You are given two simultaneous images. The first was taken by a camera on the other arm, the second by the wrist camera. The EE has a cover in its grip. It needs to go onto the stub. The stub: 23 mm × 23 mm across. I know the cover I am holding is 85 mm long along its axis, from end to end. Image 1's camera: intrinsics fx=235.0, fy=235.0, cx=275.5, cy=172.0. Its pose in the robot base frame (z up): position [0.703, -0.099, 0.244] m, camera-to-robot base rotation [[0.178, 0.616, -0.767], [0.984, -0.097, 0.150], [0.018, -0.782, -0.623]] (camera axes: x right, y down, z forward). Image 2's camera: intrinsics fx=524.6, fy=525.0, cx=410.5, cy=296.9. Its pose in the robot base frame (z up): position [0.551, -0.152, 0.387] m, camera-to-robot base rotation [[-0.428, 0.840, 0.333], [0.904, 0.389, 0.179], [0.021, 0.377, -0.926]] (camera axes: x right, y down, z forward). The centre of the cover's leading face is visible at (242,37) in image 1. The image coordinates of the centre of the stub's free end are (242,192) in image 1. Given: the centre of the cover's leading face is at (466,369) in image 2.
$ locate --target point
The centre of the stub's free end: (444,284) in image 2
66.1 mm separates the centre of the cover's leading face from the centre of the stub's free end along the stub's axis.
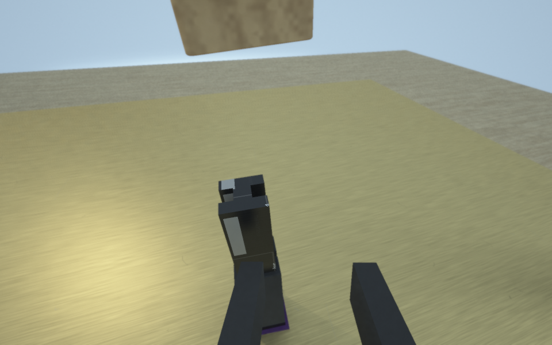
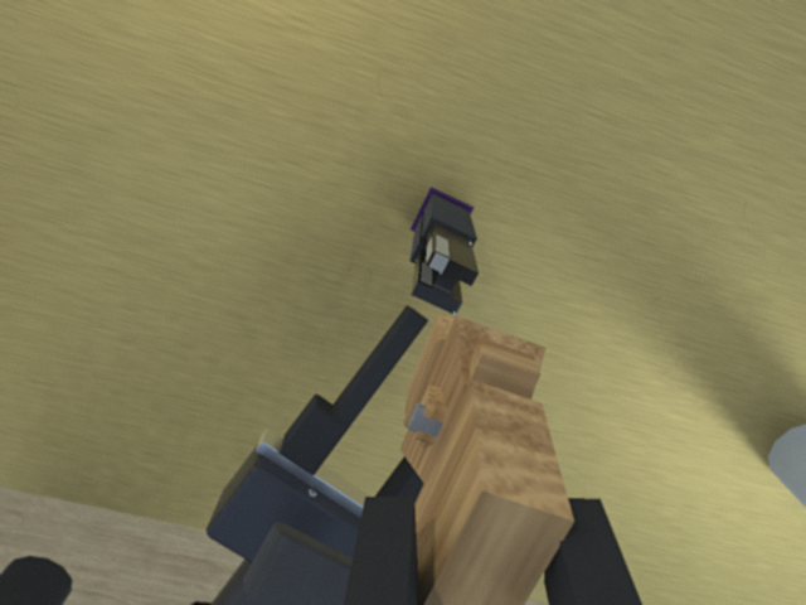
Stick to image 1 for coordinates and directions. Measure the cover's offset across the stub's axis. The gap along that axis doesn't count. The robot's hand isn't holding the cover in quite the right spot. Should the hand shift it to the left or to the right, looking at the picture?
It should shift it to the left.
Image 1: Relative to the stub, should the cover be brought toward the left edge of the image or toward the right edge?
It should be brought toward the left edge.
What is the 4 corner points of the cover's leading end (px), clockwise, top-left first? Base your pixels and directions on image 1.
(186,35), (279,24), (315,39), (185,57)
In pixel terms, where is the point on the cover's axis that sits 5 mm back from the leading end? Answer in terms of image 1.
(239,17)
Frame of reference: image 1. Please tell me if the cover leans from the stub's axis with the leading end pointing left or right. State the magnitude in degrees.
right, 1°
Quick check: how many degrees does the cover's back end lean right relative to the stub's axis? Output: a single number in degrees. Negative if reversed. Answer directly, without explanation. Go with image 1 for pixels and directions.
-1
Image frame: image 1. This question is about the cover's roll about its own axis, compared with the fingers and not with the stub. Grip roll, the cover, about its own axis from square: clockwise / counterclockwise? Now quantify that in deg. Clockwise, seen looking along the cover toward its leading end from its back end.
clockwise, 22°
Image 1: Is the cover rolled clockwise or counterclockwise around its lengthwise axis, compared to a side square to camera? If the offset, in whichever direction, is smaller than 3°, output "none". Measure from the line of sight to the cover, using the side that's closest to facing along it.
counterclockwise
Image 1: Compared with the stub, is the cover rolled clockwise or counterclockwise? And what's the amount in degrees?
counterclockwise, 6°
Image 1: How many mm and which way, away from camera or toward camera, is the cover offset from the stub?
4.1 mm toward the camera.
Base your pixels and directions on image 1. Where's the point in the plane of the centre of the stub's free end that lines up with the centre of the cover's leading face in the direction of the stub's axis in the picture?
(262,195)
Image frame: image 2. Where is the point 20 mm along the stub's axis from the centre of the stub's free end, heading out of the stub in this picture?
(445,299)
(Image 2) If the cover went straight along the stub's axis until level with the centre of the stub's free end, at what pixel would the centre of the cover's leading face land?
(459,300)
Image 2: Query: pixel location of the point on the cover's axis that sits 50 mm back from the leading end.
(474,463)
